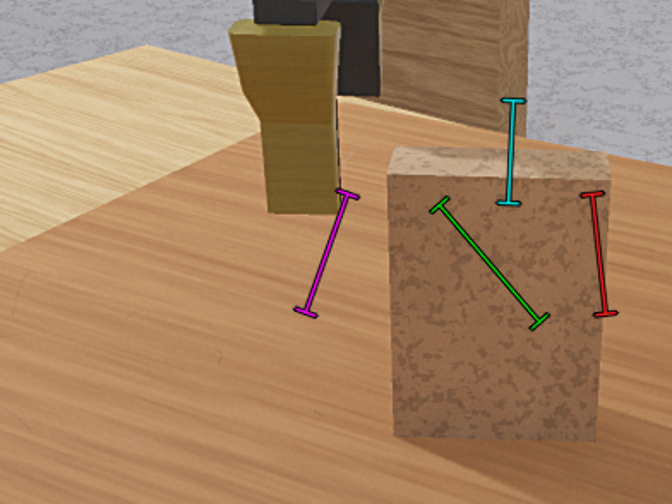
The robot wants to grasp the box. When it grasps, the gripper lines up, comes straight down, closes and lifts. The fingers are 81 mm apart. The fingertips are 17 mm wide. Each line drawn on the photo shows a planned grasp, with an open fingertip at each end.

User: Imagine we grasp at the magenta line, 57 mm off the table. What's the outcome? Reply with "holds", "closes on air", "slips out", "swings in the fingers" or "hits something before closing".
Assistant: closes on air
